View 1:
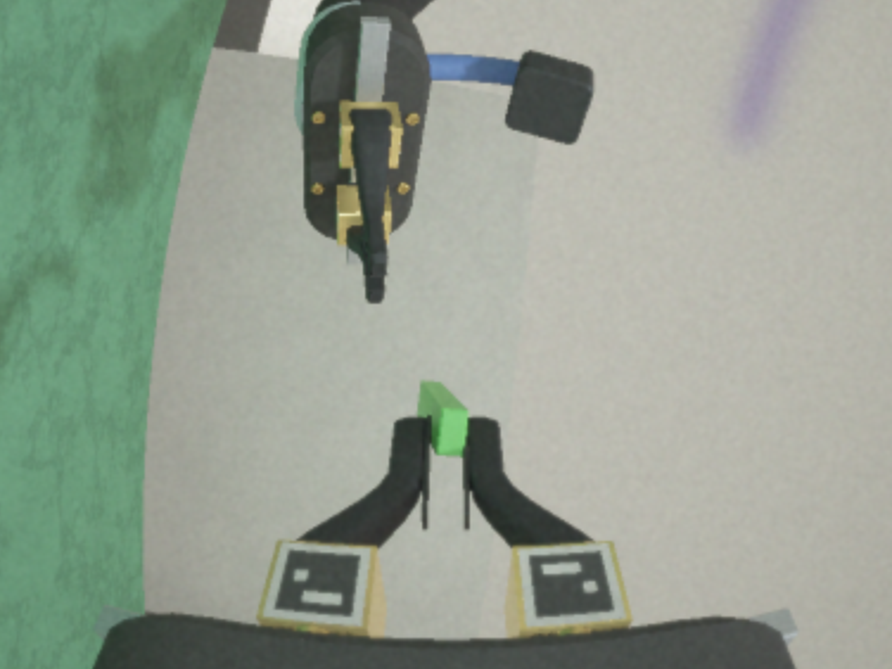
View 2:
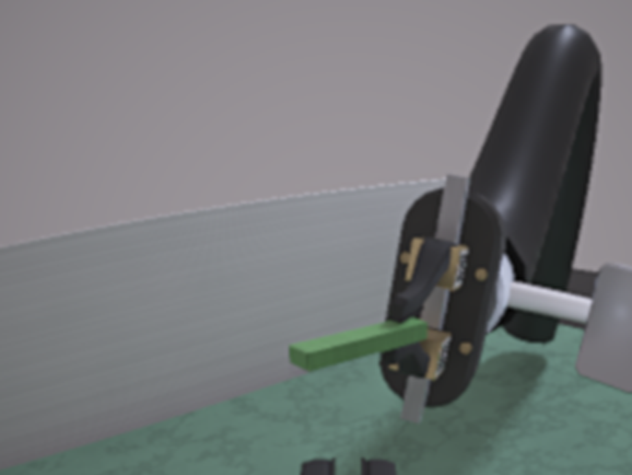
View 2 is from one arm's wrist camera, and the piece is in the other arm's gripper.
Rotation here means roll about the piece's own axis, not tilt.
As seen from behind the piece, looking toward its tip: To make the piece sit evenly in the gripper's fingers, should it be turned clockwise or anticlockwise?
anticlockwise

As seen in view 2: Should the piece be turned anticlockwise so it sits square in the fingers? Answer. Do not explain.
no

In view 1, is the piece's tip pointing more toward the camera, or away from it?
away
